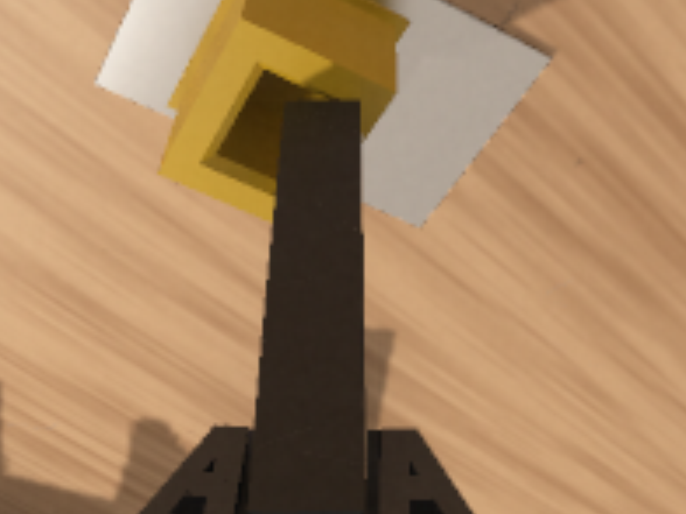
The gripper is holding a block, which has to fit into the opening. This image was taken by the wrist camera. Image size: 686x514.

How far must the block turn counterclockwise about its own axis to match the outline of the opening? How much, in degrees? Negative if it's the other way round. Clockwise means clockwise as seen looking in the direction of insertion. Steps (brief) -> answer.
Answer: Across its tip, its midline runs from (293, 145) to (357, 144)
Matched to the opening, that would run from (296, 132) to (353, 157)
So it's rolled about 30° counterclockwise
Final answer: -30

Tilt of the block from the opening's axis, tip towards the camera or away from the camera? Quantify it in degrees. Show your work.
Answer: If it were straight, the block would be seen about 36° from end-on
It's seen about 36° from end-on
Its rear end leans 36 - 36 = 0°
Final answer: 0°

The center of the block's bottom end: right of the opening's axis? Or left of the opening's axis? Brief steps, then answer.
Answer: Tip at (325, 145), opening at (272, 134)
Gap along the axis ≈ 1.9 mm
Pushed straight in, it lands at (325, 138)
Its miss has a component of 53.9 px right
Scale that way ≈ 5.81 px/mm
Offset = 53.9 / 5.81 = 9.3 mm
Final answer: right

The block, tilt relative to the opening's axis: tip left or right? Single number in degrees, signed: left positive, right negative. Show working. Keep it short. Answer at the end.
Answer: Tip at (325, 145)
50 mm back along its center line: (316, 370)
If it were straight, that would be at (307, 366)
The difference has a component of 9.6 px right
At about 7.61 px/mm, that's 9.6 / 7.61 = 1.3 mm
Its rear end leans asin(1.3 / 50) = 1° that way, so its tip points left
Final answer: 1

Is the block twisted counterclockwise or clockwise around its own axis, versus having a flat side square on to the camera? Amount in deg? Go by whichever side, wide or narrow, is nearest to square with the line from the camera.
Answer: 4° counterclockwise

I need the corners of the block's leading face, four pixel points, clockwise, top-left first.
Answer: (290, 101), (356, 100), (358, 185), (296, 186)

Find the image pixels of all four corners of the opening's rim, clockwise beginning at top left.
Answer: (262, 74), (333, 107), (280, 189), (213, 160)

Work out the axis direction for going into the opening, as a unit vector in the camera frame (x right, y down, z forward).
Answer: [-0.01, -0.63, 0.78]

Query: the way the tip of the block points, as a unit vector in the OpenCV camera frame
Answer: [-0.03, -0.64, 0.77]

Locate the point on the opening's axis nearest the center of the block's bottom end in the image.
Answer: (270, 141)

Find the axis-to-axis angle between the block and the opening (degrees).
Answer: 2

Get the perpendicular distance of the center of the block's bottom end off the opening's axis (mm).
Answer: 9.3
